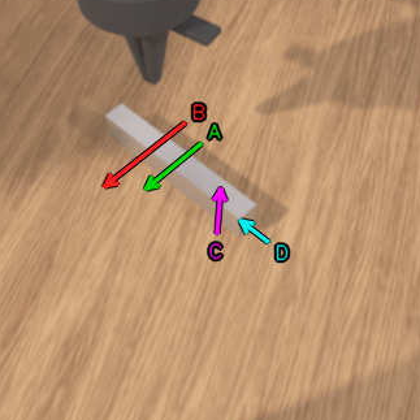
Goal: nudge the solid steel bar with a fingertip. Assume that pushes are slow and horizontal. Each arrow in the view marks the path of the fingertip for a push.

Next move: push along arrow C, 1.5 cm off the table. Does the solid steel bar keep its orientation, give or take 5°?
No
